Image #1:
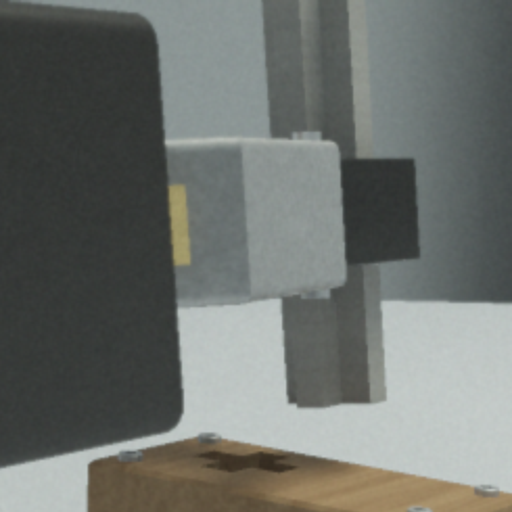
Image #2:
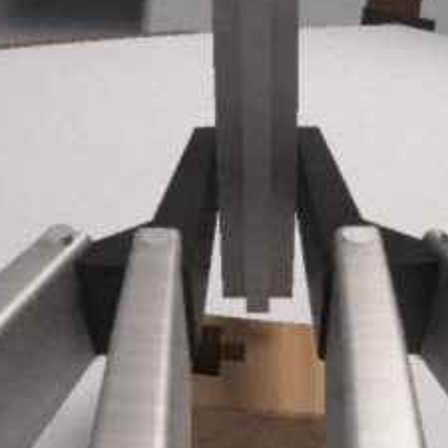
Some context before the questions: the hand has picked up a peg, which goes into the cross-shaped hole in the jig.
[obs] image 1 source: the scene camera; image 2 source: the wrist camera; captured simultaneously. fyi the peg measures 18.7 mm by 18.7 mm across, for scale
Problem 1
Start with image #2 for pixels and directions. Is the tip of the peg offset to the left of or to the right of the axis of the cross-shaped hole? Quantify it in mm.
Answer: 10.6 mm right
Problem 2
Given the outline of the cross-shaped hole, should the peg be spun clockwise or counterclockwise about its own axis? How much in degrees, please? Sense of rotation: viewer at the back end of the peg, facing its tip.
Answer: 0°
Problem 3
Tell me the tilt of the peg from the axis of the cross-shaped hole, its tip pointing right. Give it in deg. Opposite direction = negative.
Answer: +8
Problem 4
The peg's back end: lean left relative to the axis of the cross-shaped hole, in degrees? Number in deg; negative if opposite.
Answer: +8
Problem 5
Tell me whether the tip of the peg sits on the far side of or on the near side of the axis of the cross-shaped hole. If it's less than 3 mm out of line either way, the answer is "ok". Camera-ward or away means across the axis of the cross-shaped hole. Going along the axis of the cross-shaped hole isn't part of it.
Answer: far side
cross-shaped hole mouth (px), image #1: [246, 461]
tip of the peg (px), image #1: [336, 402]
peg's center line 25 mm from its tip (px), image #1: [329, 271]
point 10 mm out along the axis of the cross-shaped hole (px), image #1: [248, 409]
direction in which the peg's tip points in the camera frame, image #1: [0.05, 0.99, 0.16]
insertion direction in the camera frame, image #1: [-0.08, 0.97, 0.23]
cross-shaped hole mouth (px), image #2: [208, 348]
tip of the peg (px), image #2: [257, 291]
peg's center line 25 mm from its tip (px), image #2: [257, 212]
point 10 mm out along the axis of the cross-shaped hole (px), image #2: [211, 321]
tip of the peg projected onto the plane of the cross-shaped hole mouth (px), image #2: [251, 322]
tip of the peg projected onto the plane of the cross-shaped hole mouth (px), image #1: [333, 461]
